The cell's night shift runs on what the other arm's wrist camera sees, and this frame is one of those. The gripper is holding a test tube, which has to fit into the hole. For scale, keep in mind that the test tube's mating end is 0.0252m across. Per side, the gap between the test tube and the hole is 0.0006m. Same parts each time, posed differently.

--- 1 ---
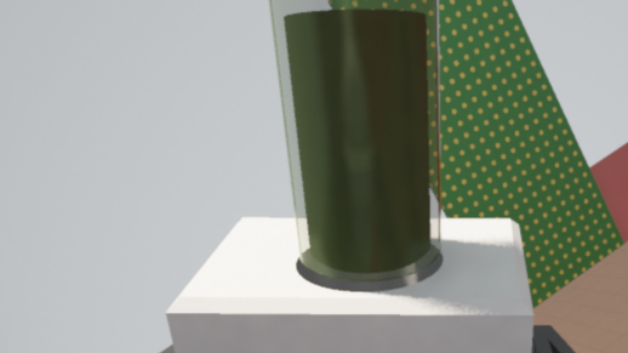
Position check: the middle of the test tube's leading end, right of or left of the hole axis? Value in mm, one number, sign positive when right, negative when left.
0.3

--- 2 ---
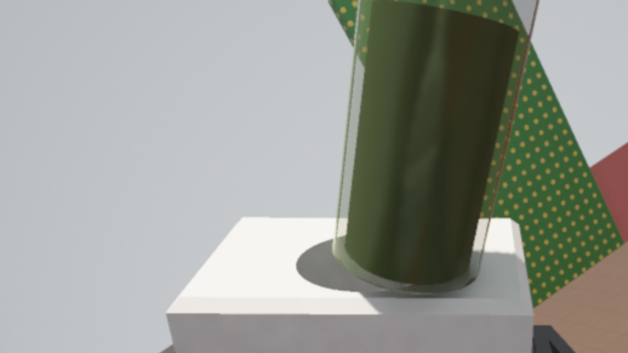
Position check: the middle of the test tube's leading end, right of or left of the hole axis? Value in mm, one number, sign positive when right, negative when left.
6.3

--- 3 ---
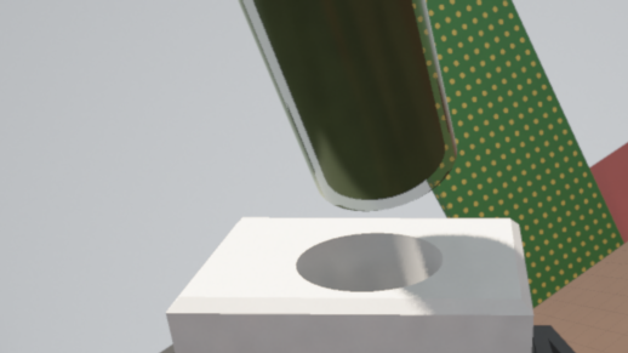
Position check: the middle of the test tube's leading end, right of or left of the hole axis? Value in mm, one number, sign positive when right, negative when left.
3.9
